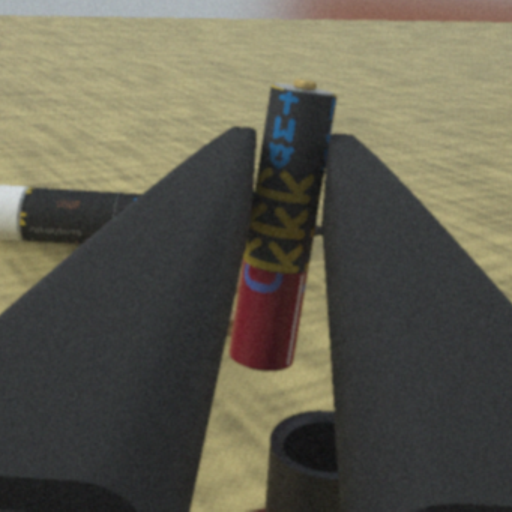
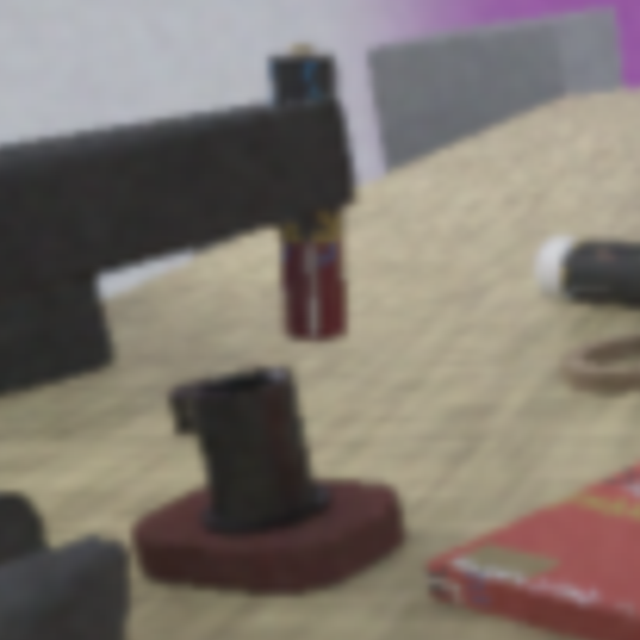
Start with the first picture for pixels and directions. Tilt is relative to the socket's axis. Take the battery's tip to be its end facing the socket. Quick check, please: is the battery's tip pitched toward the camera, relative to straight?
Yes
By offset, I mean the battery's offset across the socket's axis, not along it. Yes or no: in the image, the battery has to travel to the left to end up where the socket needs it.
No
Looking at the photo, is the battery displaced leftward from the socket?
Yes
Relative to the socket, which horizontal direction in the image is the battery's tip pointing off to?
Left
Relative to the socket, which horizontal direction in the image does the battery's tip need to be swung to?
Right
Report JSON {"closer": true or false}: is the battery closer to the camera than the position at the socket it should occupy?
{"closer": false}
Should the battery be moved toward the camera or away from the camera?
toward the camera
